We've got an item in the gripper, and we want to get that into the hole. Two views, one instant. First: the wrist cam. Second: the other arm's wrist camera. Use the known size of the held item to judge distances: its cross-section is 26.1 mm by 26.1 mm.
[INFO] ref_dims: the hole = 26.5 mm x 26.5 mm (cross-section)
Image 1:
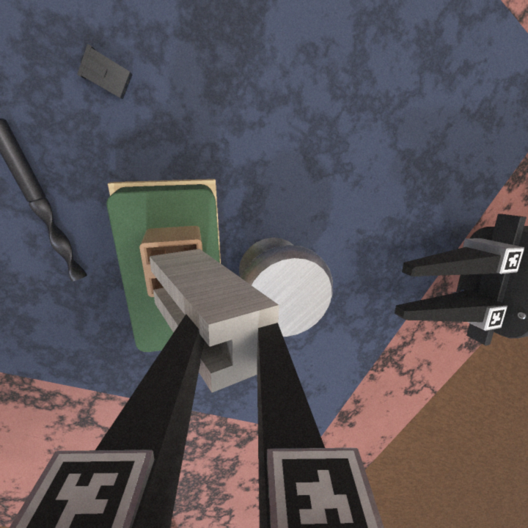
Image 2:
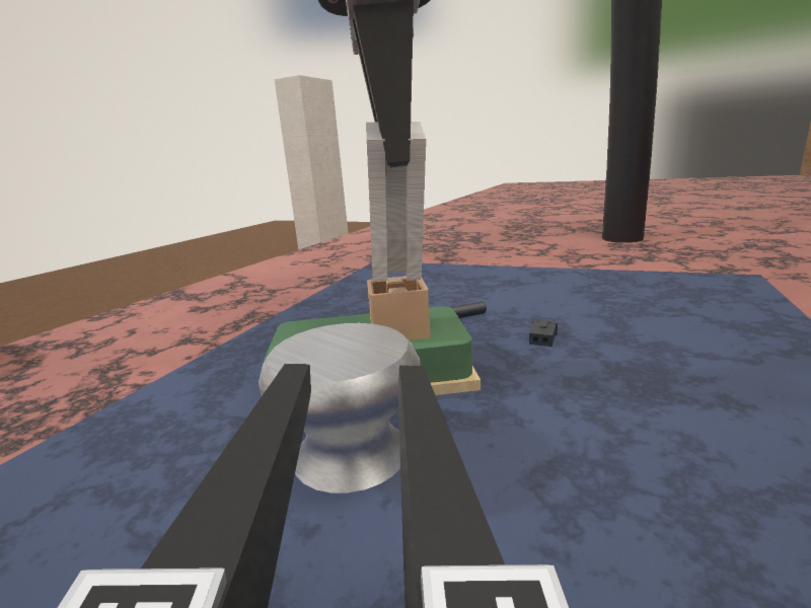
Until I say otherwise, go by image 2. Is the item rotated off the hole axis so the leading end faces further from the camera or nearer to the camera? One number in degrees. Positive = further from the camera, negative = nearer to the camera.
19
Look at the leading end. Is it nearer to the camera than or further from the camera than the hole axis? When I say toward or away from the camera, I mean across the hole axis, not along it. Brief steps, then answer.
Image 2: leading end at (395, 267), hole at (396, 284)
Image 1: leading end at (177, 275), hole at (174, 268)
Let g be the gap along the axis, d the offset away from image 2's camera, and s the offset to the right in image 2
s ≈ 0.4 mm
In image 2 it looks 9.6 mm out along the axis: 0.96 g + 0.28 d = 9.6
In image 1 it looks 2.0 mm across the axis (right is positive): -0.99 d - 0.12 s = 2.0
Solving: g = 10.6 mm, d = -2.1 mm
So: Nearer
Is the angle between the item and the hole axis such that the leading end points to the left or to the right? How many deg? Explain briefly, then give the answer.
Leading end at (395, 267)
50 mm back along its center line: (395, 182)
If it were straight, that would be at (388, 174)
The difference has a component of 5.5 px to the right
At about 1.97 px/mm, that's 5.5 / 1.97 = 2.8 mm
Its back end leans asin(2.8 / 50) = 3° that way, so its leading end points to the left
So: 3° left
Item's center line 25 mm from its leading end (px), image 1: (194, 293)
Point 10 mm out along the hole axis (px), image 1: (173, 276)
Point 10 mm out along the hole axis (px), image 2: (394, 267)
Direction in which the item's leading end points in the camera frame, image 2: [-0.01, 0.79, 0.61]
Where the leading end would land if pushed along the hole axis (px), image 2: (397, 285)
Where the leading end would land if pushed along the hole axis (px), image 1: (178, 268)
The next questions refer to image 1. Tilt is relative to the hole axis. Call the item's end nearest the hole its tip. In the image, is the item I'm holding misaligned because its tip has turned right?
No
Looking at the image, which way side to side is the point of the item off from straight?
Left
